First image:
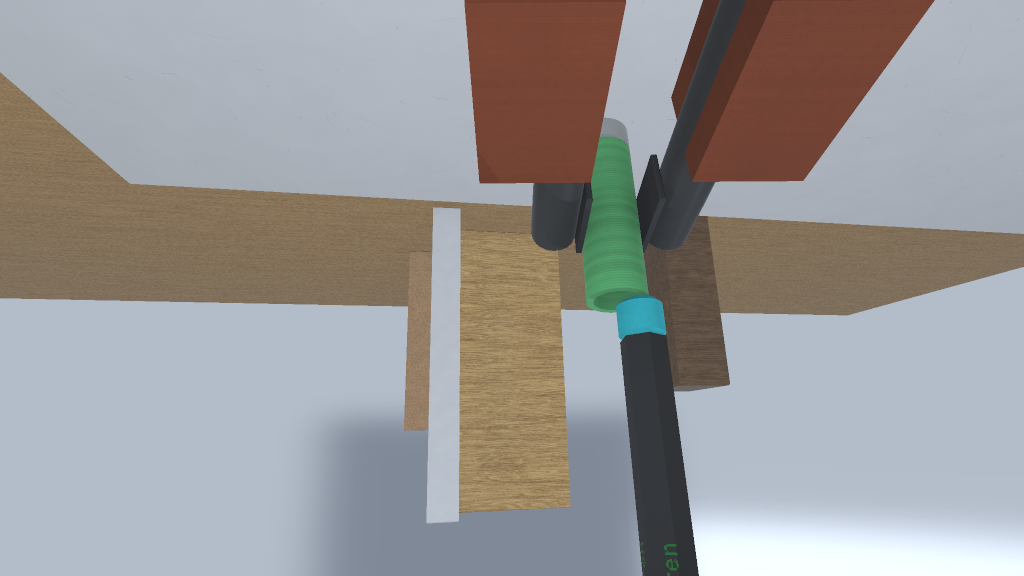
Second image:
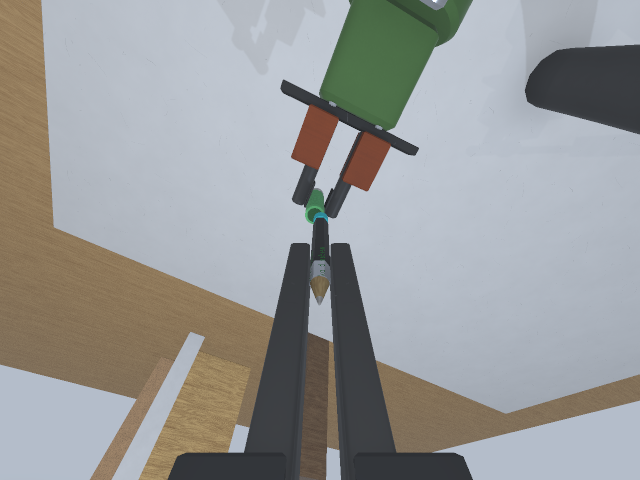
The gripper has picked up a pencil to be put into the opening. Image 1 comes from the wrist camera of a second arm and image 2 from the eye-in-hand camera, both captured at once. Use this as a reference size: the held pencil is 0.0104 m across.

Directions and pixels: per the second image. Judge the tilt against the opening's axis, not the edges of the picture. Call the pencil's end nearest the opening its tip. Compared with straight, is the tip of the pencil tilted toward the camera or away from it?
The tip is tilted 2° toward the camera.

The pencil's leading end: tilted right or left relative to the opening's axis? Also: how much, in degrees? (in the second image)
0 degrees

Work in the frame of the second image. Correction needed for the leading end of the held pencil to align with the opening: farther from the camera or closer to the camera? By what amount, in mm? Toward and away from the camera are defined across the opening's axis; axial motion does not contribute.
2.2 mm closer

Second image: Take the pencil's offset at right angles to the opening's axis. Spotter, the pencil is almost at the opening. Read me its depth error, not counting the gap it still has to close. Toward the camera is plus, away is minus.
-2.2 mm

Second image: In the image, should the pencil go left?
Yes

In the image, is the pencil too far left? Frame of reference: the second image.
No
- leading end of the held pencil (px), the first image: (638, 302)
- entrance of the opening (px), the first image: (617, 300)
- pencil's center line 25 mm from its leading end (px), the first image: (651, 412)
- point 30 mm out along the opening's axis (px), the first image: (631, 434)
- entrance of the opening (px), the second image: (314, 215)
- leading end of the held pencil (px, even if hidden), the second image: (320, 218)
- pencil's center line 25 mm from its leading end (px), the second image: (320, 234)
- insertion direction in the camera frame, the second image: [0.00, -0.48, 0.88]
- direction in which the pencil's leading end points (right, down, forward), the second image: [0.01, -0.50, 0.87]
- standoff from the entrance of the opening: 0.3 mm
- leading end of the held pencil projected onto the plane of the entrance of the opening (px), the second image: (320, 218)
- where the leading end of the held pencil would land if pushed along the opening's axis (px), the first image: (638, 301)
